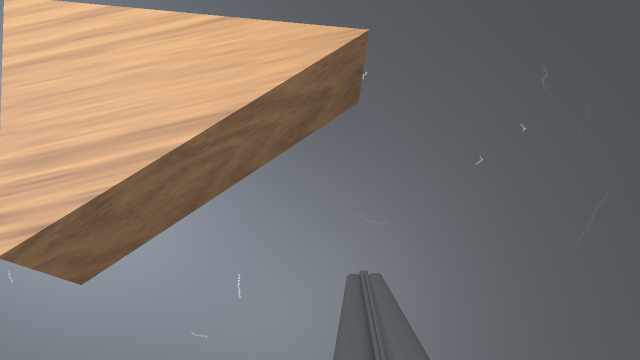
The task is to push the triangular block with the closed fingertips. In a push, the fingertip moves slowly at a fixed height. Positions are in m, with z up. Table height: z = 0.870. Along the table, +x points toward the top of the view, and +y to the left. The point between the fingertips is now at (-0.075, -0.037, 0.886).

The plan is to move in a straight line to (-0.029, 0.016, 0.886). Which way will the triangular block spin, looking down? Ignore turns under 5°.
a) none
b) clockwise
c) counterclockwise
a
